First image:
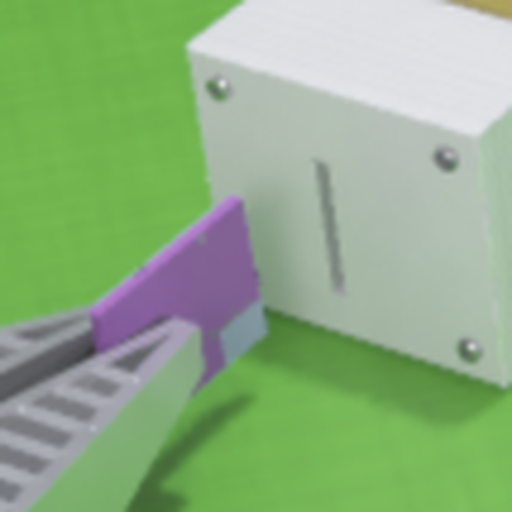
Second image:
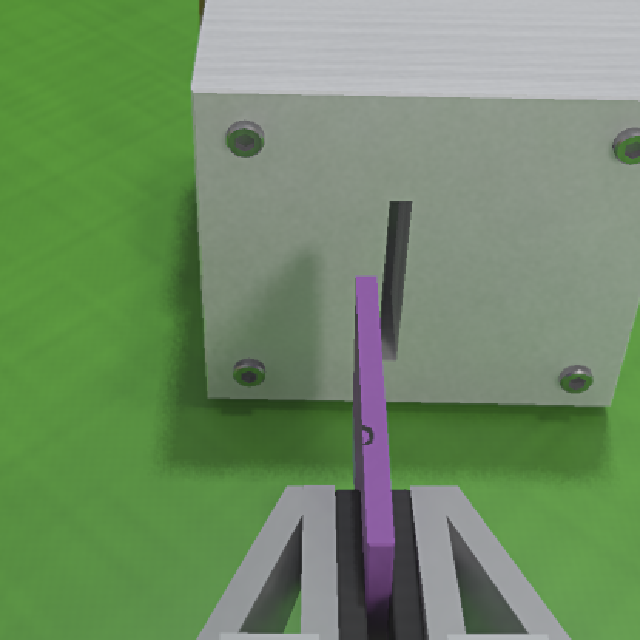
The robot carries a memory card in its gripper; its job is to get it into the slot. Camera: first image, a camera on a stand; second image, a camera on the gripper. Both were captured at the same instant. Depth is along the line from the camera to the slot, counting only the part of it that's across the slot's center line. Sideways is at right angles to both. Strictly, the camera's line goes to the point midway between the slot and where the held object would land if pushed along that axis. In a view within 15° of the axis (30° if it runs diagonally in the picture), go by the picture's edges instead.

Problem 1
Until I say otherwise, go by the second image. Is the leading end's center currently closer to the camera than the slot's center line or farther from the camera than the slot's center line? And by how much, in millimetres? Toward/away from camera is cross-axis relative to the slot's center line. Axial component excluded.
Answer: 2 mm closer
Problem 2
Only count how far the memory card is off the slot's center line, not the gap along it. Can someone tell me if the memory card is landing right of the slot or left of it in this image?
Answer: It's landing left of it.
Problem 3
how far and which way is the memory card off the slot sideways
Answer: 4 mm left
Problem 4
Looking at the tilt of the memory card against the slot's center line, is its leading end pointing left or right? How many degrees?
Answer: 0.0°
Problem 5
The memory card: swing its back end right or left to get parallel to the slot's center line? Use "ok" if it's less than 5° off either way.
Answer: ok
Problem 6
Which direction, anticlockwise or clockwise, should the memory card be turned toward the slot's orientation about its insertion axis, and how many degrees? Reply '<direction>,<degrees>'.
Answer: clockwise,1.7
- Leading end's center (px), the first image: (250,263)
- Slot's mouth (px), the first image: (330,228)
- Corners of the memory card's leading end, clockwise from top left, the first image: (231,193), (243,197), (267,331), (256,328)
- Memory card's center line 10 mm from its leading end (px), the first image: (206,299)
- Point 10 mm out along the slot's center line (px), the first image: (289,263)
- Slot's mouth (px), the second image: (393,285)
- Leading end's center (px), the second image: (363,361)
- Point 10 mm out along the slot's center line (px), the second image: (398,345)
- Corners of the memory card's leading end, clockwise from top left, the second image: (355,274), (376,274), (370,437), (351,437)
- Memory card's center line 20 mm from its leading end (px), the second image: (370,515)
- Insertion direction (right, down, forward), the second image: [0.02, -0.63, 0.78]
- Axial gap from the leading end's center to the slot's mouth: 14 mm
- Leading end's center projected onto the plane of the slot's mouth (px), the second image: (359,277)
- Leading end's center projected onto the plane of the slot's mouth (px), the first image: (307,215)
